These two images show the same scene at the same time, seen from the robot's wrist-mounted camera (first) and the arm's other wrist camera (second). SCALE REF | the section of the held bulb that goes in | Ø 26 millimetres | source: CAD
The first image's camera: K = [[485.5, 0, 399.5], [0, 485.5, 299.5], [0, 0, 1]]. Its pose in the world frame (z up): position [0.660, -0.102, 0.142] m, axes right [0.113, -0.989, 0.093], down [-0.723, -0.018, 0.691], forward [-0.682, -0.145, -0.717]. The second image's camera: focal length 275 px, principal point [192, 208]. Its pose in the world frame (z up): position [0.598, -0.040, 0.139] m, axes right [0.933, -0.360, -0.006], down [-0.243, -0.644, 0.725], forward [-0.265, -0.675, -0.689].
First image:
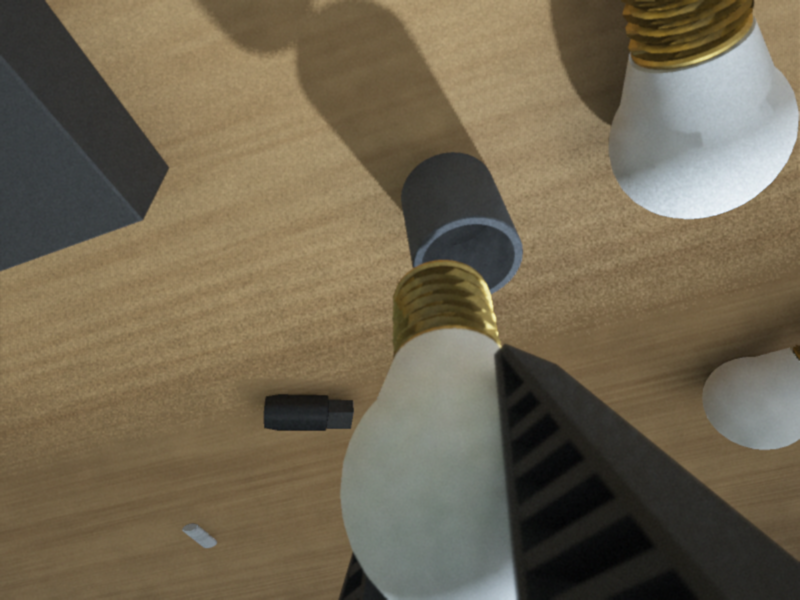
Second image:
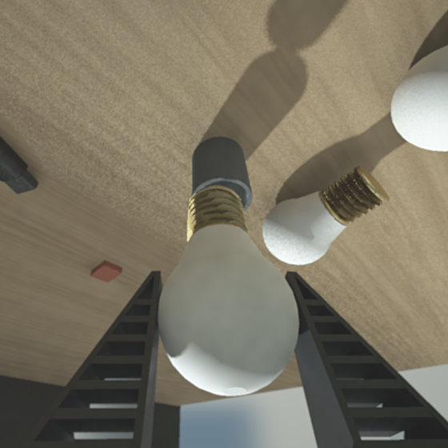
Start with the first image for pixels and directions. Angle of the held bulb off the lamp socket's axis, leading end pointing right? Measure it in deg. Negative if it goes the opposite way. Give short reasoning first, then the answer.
Leading end at [440, 296]
50 mm back along its center line: [459, 465]
If it were straight, that would be at [479, 472]
The difference has a component of 17.5 px left
At about 5.2 px/mm, that's 17.5 / 5.2 = 3.4 mm
Its tail end leans asin(3.4 / 50) = 4° that way, so its leading end points right
So: 4
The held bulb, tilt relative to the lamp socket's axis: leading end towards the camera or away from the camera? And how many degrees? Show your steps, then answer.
Leading end at [440, 296]
50 mm back along its center line: [459, 465]
If it were straight, that would be at [479, 472]
The difference has a component of 9.7 px towards the camera
At about 2.44 px/mm, that's 9.7 / 2.44 = 4.0 mm
Its tail end leans asin(4.0 / 50) = 5° that way, so its leading end points away from the camera
So: 5° away
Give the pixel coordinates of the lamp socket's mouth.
[468, 263]
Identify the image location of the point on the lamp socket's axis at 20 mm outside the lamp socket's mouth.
[483, 312]
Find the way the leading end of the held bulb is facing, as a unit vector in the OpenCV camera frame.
[-0.01, -0.65, 0.76]
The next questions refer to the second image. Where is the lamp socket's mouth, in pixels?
[221, 200]
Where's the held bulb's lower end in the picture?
[214, 206]
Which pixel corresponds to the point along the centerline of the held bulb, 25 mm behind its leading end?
[218, 245]
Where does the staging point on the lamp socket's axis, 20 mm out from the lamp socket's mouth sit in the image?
[224, 229]
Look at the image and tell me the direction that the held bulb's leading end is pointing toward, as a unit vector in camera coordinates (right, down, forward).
[-0.01, -0.65, 0.76]
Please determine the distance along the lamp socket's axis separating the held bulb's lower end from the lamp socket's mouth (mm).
12.4
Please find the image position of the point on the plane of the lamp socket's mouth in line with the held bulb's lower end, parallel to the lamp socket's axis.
[213, 188]
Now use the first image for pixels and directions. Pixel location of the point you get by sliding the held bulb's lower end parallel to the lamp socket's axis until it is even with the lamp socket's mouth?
[434, 266]
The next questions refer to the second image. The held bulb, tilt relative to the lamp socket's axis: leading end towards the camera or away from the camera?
Away
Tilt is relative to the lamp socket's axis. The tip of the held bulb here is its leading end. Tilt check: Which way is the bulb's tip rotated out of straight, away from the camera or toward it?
The tip is rotated 6° away from the camera.
